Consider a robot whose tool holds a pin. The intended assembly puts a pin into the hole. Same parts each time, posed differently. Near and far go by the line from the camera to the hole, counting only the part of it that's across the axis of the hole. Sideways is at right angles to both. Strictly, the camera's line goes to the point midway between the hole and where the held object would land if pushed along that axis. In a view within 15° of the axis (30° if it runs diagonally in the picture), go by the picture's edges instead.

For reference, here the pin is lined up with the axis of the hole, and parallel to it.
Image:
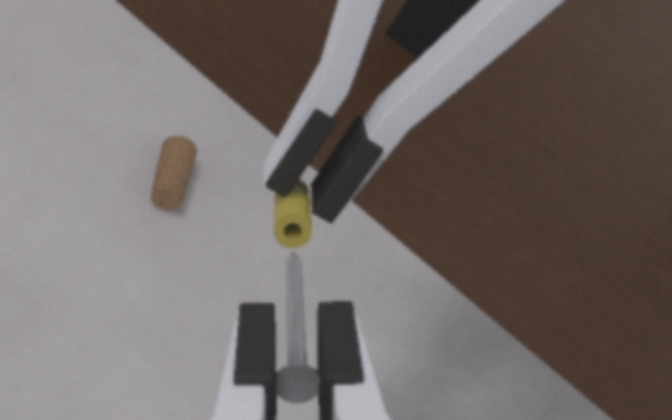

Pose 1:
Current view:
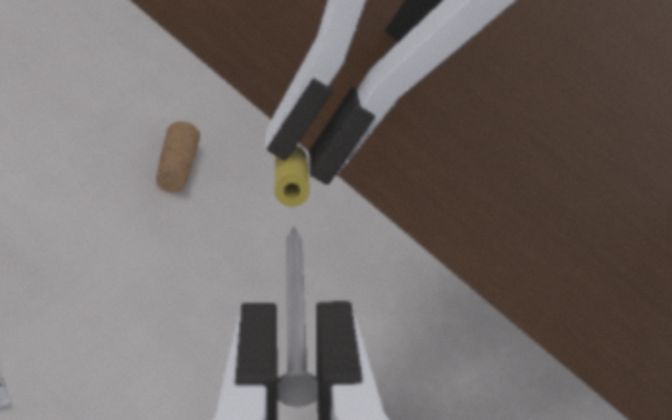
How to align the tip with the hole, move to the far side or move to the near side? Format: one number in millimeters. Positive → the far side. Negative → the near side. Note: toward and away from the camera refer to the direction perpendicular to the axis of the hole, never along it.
3.7
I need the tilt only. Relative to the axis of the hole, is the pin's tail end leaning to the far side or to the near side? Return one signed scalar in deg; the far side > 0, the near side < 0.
9
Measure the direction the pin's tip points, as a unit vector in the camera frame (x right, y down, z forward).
[0.00, -0.43, 0.90]

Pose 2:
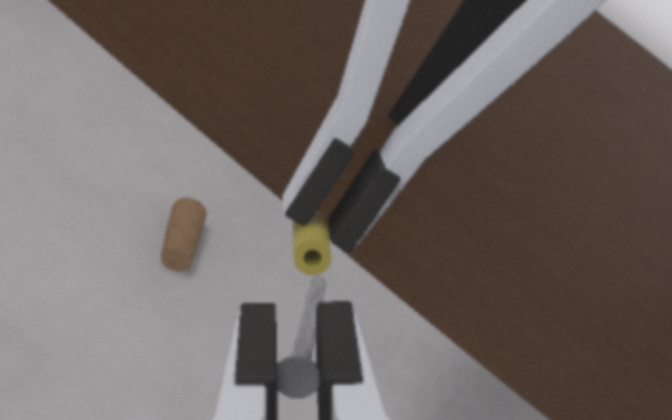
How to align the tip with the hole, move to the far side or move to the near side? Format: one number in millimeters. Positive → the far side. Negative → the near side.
0.0
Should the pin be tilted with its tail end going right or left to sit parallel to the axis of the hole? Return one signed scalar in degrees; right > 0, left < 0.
7
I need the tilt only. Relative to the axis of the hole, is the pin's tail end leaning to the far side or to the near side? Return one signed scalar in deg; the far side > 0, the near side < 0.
-3
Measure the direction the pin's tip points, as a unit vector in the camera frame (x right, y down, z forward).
[0.13, -0.15, 0.98]

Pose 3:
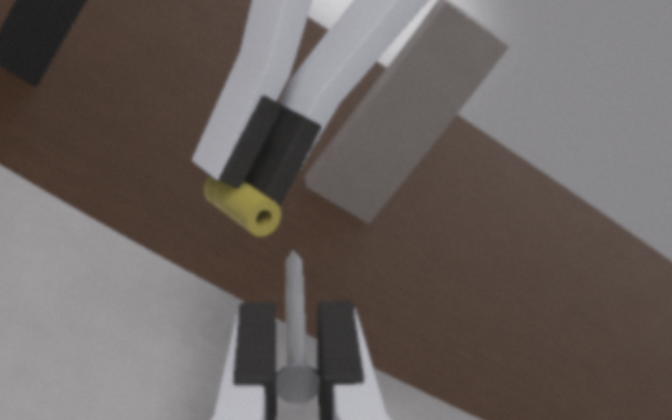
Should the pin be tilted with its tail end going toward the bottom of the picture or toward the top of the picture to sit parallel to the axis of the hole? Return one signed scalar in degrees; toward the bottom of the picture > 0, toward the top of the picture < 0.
-21
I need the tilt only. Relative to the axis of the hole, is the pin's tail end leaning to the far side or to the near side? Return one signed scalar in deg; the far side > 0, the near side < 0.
-23
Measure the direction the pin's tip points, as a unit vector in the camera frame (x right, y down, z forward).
[0.00, -0.29, 0.96]

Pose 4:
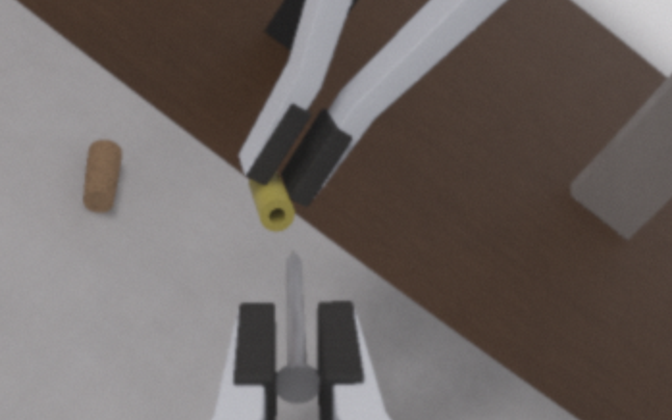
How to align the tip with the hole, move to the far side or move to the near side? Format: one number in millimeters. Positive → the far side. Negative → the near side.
4.4
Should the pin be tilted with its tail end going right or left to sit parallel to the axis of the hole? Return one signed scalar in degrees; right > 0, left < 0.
9
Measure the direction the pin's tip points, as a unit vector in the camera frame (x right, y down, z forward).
[0.00, -0.29, 0.96]

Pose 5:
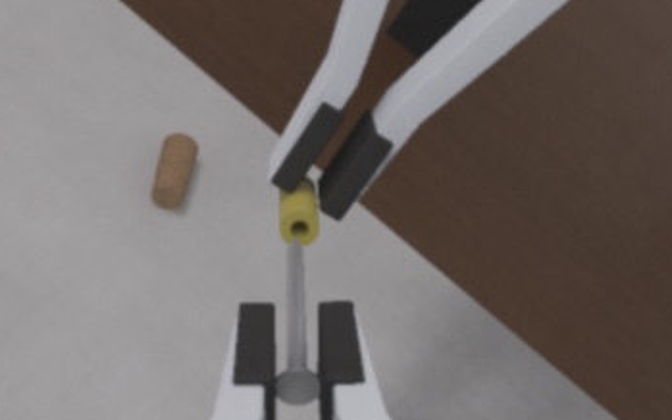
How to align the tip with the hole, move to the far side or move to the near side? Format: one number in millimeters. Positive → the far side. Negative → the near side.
0.1
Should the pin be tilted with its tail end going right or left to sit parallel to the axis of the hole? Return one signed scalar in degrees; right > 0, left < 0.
0
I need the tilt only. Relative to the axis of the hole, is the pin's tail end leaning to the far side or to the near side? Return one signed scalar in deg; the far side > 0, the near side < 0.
5
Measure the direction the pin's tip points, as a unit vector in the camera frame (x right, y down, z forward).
[0.01, -0.37, 0.93]

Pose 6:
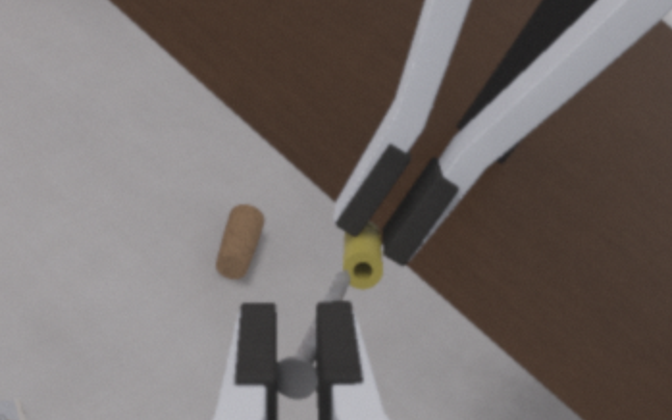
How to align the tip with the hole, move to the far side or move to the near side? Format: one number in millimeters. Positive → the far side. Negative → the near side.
0.1
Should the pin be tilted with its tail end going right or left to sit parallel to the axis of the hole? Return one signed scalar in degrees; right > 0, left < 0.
9
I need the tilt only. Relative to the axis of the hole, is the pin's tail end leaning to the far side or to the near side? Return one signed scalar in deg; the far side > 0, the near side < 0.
1
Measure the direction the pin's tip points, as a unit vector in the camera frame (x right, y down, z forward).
[0.25, -0.18, 0.95]
